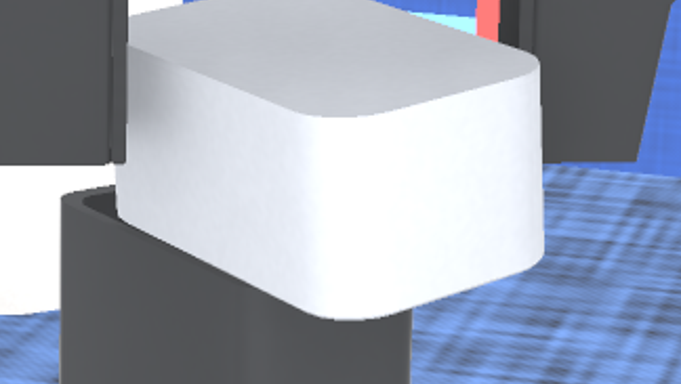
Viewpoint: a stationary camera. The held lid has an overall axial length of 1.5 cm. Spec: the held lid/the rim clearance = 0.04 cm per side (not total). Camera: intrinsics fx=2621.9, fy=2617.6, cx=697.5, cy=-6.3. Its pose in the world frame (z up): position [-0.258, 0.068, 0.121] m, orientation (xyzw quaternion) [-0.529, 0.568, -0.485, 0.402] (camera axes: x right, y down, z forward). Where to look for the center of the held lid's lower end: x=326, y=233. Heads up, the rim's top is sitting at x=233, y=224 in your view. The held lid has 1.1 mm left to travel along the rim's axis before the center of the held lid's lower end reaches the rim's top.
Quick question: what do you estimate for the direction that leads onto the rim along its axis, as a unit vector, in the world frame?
[0.00, 0.00, -1.00]
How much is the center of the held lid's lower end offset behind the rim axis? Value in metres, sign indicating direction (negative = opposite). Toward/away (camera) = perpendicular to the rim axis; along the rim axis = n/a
-0.0055
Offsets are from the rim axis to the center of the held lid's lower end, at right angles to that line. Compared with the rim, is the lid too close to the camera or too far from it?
Too close
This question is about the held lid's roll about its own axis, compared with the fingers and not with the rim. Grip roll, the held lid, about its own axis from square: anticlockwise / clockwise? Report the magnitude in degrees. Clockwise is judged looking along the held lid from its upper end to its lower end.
anticlockwise, 29.9°
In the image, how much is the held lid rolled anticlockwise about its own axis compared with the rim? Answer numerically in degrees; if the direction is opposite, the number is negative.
-0.8
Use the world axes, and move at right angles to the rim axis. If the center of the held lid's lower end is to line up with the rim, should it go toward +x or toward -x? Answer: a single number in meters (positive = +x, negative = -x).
+0.0053
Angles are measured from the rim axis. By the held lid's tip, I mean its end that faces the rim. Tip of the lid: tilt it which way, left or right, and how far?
4.2° to the left
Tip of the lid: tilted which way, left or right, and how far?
4.2° to the right
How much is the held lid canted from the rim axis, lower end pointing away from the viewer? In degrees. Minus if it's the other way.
+3.2
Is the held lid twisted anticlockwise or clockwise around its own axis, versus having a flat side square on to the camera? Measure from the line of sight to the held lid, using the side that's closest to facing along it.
anticlockwise
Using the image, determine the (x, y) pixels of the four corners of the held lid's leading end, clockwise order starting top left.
x=95, y=210, x=312, y=151, x=569, y=258, x=342, y=332
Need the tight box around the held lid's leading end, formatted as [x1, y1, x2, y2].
[95, 151, 569, 332]
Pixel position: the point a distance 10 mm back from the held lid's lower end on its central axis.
x=319, y=106
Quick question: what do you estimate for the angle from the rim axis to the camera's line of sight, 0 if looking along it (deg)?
72.8°
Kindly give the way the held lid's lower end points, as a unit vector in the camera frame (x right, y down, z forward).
[0.01, 0.96, 0.27]
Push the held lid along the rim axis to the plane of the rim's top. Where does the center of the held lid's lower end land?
x=325, y=247
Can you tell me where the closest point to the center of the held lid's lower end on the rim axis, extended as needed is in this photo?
x=234, y=211
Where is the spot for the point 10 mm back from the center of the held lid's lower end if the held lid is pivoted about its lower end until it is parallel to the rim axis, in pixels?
x=329, y=104
